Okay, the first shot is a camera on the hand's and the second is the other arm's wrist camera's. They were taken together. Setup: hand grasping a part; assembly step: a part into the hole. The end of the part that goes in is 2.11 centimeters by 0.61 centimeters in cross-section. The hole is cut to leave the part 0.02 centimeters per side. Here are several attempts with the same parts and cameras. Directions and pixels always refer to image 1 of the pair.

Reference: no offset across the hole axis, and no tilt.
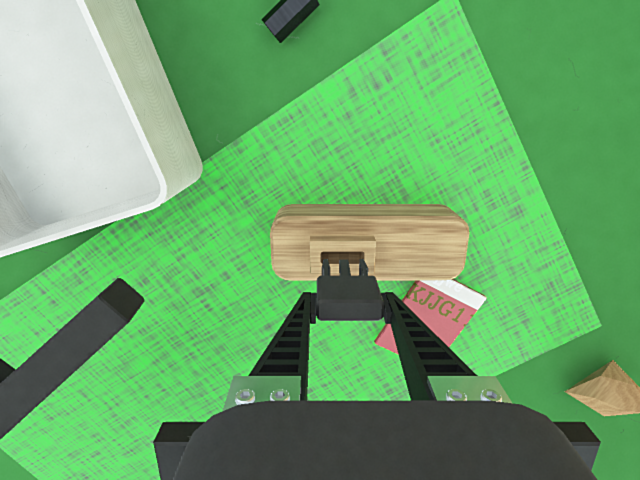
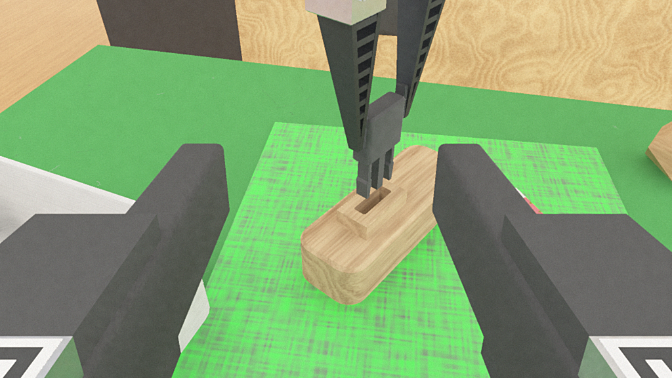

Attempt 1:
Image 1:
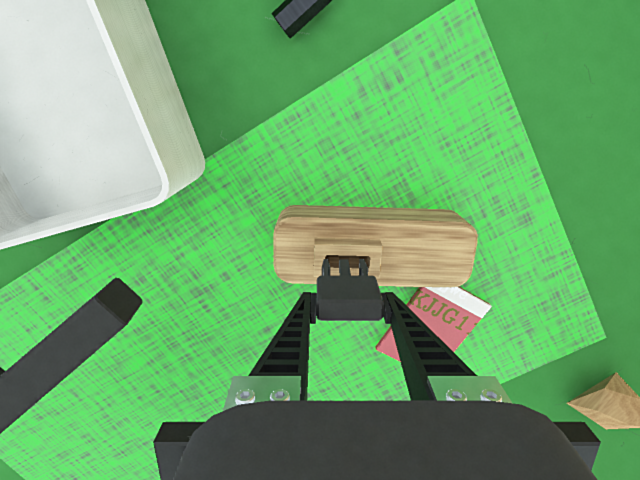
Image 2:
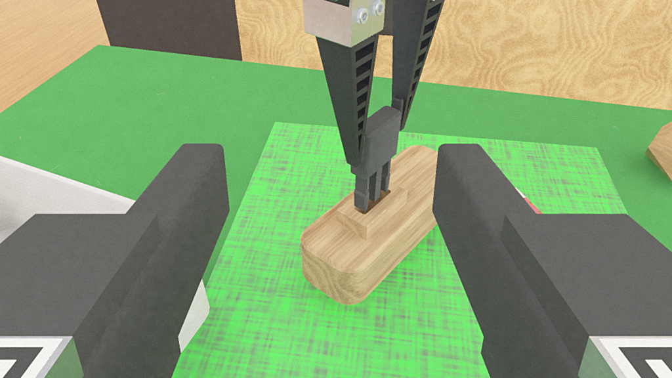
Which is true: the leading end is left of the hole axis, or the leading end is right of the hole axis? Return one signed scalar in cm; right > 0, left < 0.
-0.21

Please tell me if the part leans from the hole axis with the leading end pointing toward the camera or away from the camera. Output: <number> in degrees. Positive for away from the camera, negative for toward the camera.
0
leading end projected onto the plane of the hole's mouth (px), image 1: (343, 262)

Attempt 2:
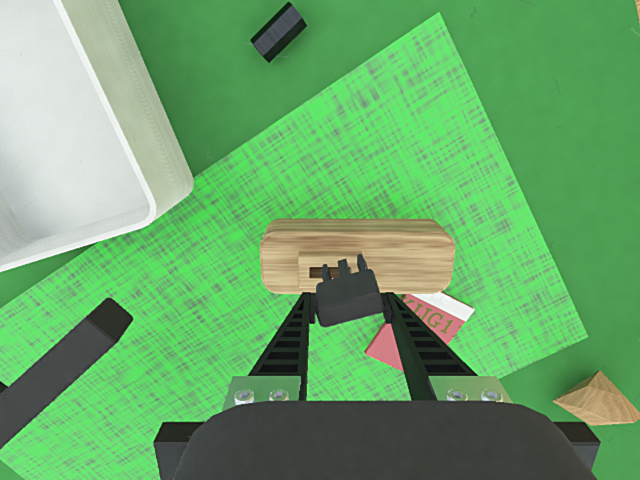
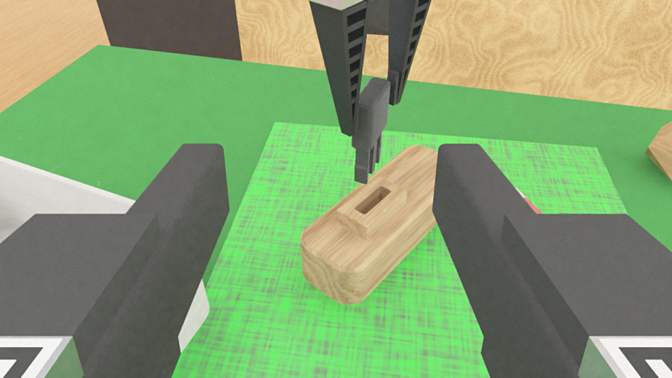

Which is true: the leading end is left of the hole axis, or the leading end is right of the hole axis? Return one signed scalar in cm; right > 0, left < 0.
0.67

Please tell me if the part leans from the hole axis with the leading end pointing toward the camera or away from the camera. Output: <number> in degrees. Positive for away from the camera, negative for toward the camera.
0
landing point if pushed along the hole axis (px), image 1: (342, 257)
